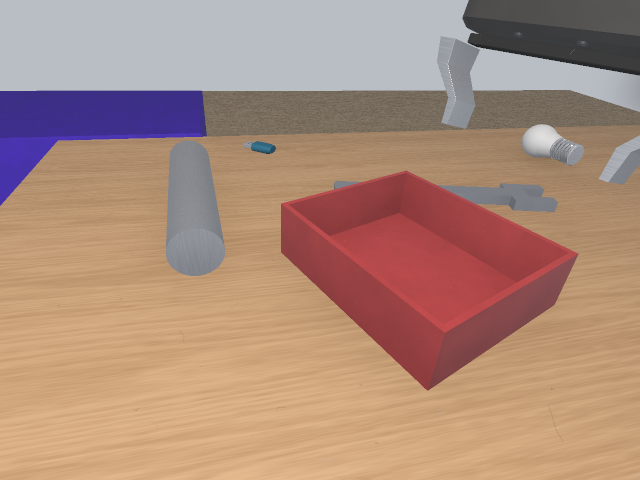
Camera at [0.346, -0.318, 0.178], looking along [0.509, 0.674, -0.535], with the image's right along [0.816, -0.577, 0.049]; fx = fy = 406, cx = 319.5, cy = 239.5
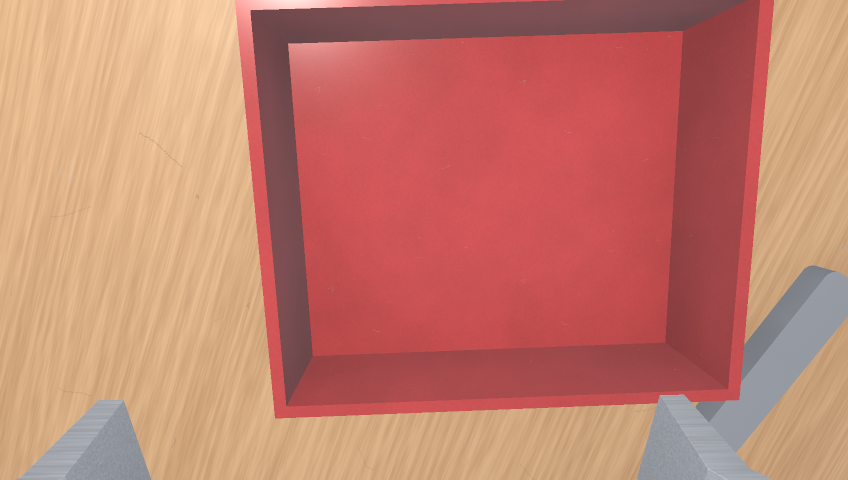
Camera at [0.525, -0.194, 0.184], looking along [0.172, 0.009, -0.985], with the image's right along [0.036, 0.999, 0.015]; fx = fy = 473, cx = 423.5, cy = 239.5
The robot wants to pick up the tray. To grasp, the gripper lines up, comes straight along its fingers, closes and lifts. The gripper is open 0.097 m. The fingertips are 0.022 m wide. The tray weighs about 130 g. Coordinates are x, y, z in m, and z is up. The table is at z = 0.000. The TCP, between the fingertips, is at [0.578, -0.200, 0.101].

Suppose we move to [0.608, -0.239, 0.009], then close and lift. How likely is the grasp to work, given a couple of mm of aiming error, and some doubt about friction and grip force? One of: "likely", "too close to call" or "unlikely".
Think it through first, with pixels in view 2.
Open fingertips: [186, 378] and [433, 375]
Their height above the table: 0.009 m
Way in: a finger hits the tray at [436, 401].
Answer: unlikely

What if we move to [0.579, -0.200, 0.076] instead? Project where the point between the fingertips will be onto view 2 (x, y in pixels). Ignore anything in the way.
[400, 385]

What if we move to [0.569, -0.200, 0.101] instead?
[393, 397]

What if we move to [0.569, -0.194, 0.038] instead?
[421, 299]

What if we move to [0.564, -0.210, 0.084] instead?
[355, 340]

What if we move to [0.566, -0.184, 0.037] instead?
[454, 288]
